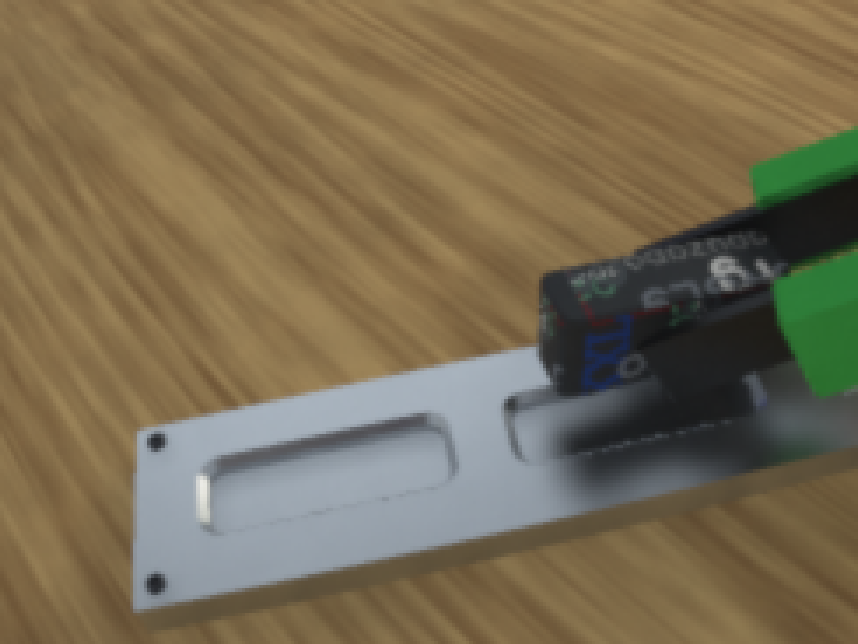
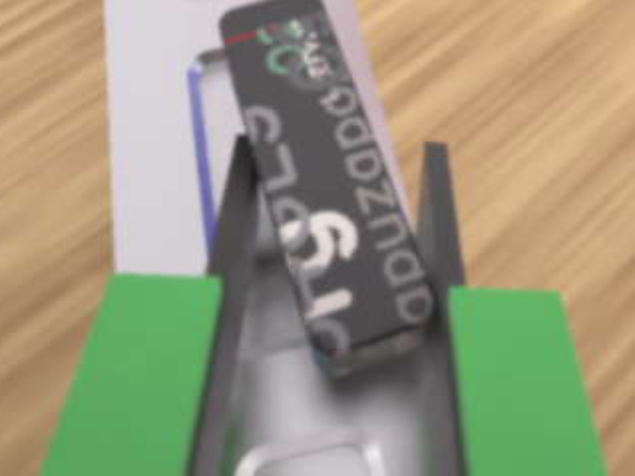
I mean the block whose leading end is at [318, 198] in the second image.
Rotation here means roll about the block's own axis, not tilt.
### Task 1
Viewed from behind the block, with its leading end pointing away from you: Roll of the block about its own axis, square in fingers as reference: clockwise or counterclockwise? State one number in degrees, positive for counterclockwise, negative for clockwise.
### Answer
21
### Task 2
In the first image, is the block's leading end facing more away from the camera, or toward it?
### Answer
Away
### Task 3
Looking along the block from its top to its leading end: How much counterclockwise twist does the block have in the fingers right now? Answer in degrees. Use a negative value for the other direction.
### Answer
21
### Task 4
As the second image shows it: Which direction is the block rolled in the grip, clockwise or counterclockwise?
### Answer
Counterclockwise
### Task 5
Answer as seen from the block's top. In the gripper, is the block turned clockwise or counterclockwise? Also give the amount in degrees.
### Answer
Counterclockwise, 21 deg
